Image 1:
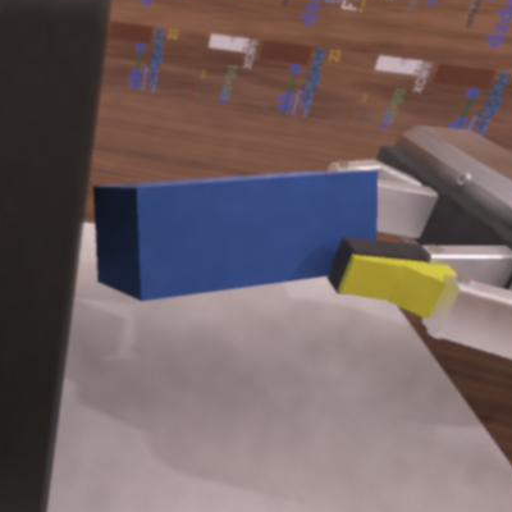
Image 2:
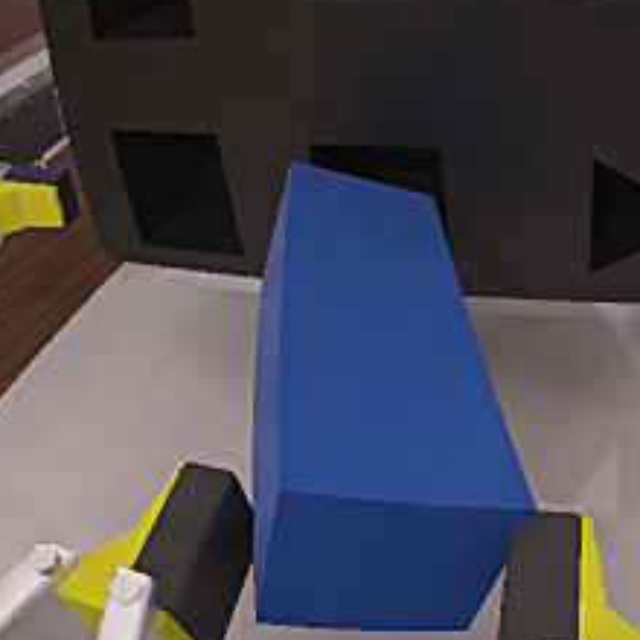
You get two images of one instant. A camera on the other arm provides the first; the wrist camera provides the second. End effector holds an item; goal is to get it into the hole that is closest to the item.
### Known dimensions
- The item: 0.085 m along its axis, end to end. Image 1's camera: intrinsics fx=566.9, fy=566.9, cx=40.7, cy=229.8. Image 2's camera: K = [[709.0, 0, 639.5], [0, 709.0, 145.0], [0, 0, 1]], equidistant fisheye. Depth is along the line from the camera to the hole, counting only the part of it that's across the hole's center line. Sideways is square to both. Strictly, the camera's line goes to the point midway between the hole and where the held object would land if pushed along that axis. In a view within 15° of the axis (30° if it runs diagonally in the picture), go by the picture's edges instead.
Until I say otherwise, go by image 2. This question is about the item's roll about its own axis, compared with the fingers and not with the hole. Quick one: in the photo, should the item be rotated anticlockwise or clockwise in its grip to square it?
It should be rotated anticlockwise in its grip.
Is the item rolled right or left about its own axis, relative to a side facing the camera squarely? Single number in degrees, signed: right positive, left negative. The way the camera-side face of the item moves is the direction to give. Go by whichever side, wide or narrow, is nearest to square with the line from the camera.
18
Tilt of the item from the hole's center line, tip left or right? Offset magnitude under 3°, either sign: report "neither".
left
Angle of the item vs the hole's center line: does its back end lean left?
no
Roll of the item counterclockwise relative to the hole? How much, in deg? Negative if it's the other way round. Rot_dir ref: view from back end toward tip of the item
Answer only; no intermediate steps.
-24
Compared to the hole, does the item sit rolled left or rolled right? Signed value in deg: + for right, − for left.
24
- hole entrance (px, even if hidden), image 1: [67, 228]
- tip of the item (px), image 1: [115, 239]
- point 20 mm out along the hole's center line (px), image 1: [130, 234]
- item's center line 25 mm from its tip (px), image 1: [186, 232]
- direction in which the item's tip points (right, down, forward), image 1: [-0.96, 0.09, -0.28]
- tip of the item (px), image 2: [344, 241]
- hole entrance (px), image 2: [380, 208]
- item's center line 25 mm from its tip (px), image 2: [349, 309]
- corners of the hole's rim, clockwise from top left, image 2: [307, 143], [440, 148], [451, 269], [328, 260]
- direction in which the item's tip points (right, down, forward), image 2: [-0.38, -0.41, 0.83]
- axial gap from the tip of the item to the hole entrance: 15.0 mm
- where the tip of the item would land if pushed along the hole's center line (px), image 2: [364, 207]
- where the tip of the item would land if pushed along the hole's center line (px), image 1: [66, 234]
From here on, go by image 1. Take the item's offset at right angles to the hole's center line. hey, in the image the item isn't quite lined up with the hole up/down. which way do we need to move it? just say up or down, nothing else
up
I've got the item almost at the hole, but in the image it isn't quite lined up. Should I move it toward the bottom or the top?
top
